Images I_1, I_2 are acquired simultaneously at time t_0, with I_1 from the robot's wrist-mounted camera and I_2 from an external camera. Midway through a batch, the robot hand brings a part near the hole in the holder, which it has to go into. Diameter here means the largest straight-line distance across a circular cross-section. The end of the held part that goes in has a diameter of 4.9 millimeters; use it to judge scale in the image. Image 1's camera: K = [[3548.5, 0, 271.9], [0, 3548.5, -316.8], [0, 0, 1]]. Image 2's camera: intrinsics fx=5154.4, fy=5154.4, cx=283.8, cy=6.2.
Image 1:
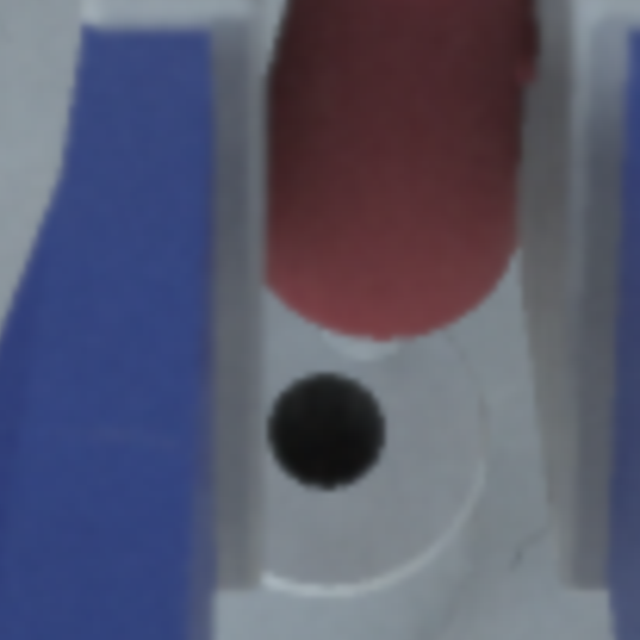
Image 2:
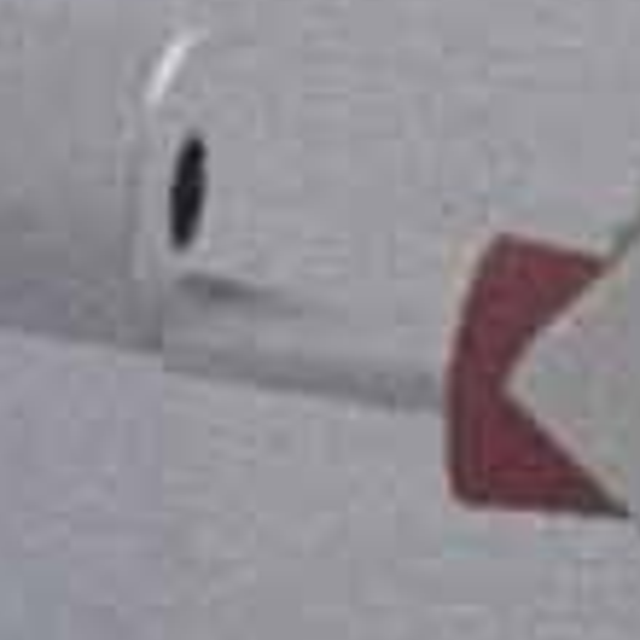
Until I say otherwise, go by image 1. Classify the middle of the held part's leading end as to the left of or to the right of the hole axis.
Right
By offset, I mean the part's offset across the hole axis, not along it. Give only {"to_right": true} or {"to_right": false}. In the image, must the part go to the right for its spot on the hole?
{"to_right": false}
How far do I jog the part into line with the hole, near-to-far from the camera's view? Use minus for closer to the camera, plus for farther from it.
-5.8 mm
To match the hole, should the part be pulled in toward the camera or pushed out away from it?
Pulled in
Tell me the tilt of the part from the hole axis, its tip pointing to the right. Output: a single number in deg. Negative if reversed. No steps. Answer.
-1
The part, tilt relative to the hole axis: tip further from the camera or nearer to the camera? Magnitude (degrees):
0°
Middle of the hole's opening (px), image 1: [326, 430]
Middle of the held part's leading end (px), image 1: [365, 311]
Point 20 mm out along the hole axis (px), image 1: [333, 288]
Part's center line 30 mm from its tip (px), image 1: [397, 67]
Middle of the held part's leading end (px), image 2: [177, 321]
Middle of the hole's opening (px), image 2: [187, 192]
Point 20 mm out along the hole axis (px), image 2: [610, 252]
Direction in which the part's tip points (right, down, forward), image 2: [-0.94, -0.13, 0.31]
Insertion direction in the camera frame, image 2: [-0.95, -0.12, 0.29]
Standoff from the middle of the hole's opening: 0.2 mm
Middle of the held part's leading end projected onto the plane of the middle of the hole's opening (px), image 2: [173, 321]
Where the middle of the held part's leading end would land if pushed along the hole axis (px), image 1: [365, 312]
